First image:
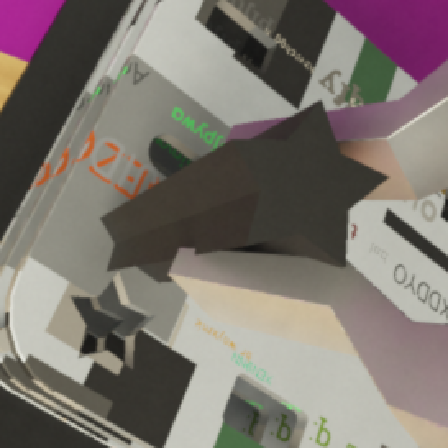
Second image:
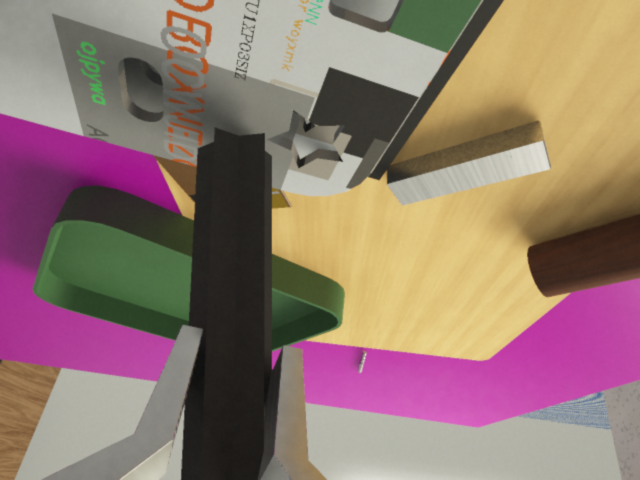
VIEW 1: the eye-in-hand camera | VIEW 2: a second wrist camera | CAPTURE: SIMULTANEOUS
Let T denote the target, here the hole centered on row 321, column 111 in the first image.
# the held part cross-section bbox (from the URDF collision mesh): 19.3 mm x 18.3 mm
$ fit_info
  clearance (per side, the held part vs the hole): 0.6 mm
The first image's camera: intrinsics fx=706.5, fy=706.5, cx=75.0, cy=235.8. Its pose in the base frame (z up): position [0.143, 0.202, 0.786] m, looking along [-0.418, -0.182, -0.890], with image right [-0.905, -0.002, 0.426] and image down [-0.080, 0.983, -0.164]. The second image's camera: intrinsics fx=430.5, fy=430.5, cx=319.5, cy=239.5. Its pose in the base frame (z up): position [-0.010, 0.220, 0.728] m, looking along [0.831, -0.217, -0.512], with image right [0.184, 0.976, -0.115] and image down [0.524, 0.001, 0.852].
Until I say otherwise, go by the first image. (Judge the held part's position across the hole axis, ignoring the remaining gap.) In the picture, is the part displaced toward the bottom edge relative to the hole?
No
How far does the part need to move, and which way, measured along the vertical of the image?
16.0 mm toward the bottom
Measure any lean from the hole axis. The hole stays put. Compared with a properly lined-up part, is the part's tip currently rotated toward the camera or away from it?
The tip is rotated 17° away from the camera.
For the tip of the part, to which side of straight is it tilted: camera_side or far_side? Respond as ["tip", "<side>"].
["tip", "far_side"]
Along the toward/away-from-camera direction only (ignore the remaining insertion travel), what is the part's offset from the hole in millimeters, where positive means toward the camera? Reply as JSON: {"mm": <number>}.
{"mm": -8.6}
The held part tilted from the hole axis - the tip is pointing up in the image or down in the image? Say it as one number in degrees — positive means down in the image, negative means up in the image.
-1
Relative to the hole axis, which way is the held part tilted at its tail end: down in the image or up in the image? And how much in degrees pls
1° down
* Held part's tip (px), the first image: [139, 240]
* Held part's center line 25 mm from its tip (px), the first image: [171, 230]
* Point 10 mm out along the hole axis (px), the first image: [134, 319]
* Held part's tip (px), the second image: [236, 146]
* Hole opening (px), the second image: [309, 142]
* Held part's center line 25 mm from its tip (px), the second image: [234, 239]
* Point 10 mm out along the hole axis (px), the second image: [304, 171]
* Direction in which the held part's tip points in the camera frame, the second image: [-0.03, -0.96, 0.28]
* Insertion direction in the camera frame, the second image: [0.11, -0.85, 0.51]
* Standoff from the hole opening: 4.6 mm
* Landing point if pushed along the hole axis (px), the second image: [240, 133]
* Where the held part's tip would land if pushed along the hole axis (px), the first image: [128, 244]
